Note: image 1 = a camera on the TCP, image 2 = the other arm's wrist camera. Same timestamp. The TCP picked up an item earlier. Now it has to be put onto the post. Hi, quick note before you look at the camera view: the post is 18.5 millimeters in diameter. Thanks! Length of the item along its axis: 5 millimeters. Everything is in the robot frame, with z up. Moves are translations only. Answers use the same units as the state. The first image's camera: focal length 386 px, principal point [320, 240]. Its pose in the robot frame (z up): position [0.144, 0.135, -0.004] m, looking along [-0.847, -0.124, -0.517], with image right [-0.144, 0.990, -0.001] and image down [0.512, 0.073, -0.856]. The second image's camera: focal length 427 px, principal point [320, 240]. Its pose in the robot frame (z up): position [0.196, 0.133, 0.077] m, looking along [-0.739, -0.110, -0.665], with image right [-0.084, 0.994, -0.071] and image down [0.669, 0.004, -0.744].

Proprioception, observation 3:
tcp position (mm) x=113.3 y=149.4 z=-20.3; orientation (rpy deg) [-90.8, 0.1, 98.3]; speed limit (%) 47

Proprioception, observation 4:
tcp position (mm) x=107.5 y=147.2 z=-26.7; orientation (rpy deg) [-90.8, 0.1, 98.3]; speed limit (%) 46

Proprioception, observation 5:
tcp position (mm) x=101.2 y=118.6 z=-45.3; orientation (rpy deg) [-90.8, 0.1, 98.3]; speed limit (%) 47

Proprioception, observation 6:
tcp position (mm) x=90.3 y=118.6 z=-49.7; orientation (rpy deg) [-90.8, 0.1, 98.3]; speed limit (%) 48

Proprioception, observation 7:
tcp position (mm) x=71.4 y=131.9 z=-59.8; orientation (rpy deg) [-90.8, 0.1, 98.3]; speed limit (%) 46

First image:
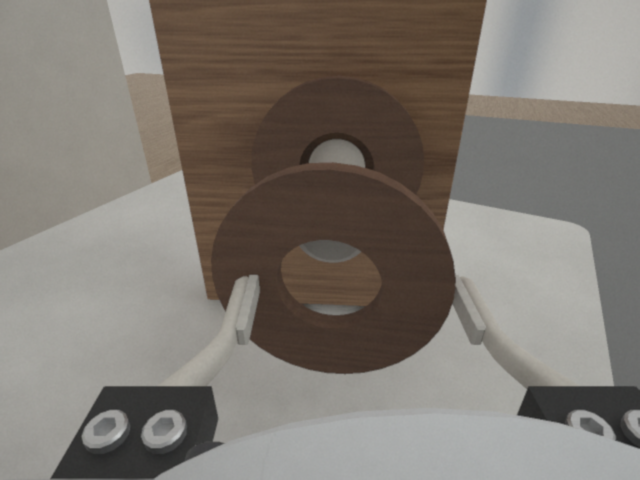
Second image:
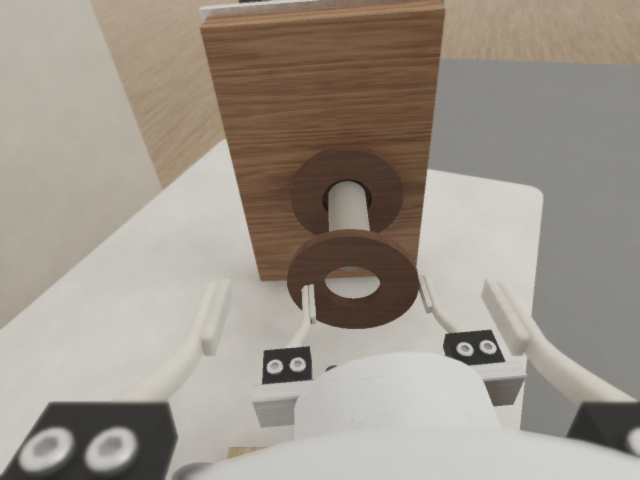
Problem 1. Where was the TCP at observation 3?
x=113.3 y=149.4 z=-20.3

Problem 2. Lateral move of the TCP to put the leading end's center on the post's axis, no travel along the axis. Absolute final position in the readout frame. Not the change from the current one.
x=71.4 y=131.8 z=-50.2

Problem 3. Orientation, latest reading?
[-90.8, 0.1, 98.3]
